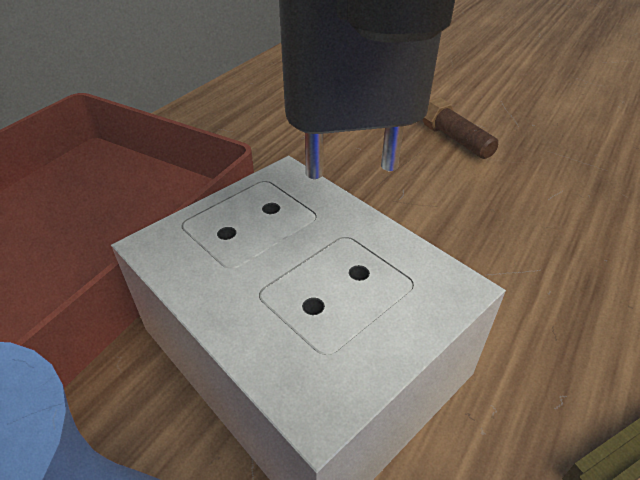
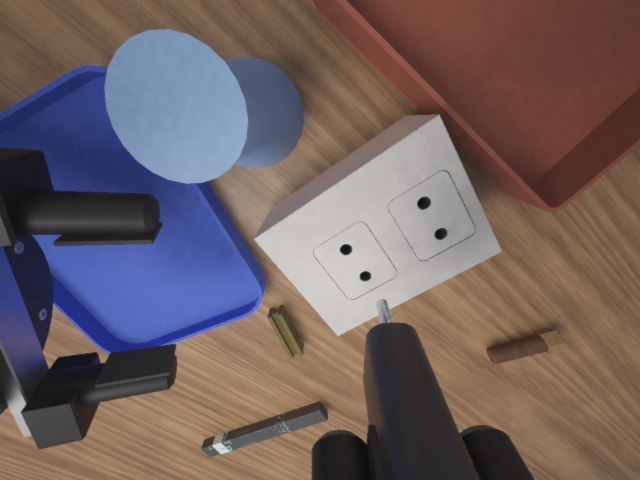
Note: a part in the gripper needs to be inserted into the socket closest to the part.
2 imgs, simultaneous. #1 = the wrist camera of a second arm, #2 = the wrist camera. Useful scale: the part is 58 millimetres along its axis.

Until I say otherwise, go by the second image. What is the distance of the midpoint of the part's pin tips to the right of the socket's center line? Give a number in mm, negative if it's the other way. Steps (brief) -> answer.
Tip at (379, 322), socket at (356, 263)
Gap along the axis ≈ 38.8 mm
Pushed straight in, it lands at (363, 269)
Its miss has a component of 5.7 px to the right
Scale that way ≈ 1.95 px/mm
Offset = 5.7 / 1.95 = 2.9 mm
Answer: +2.9

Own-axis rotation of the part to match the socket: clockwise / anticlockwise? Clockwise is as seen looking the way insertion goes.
anticlockwise

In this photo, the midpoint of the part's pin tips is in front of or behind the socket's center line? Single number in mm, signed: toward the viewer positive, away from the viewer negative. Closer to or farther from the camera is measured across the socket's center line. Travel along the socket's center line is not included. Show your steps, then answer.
The second image: tip at (379, 322), socket at (356, 263)
The first image: tip at (352, 171), socket at (337, 289)
Let g be the gap along the axis, d the offset away from the second image's camera, and s the offset to the right in the second image
s ≈ 2.9 mm
In the second image it looks 24.1 mm out along the axis: 0.51 g + 0.86 d - 0.02 s = 24.1
In the first image it looks 2.9 mm across the axis (right is positive): 0.88 d - 0.47 s = 2.9
Solving: g = 39.2 mm, d = 4.8 mm
Answer: -4.8

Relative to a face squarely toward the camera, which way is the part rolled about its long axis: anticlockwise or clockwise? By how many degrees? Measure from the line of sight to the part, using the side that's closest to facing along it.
clockwise, 15°

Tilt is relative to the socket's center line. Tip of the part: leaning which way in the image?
Right
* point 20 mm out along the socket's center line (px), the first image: (338, 239)
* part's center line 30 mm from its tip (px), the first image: (359, 52)
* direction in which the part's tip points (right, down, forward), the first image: [0.00, 0.71, 0.70]
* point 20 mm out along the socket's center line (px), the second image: (361, 285)
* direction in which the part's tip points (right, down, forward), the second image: [0.03, -0.40, 0.92]
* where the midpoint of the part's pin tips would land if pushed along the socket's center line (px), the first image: (347, 277)

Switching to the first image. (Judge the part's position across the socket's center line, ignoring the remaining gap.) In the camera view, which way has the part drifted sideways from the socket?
To the right

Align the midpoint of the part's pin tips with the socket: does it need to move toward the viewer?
yes

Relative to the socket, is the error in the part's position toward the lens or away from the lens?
Away from the lens
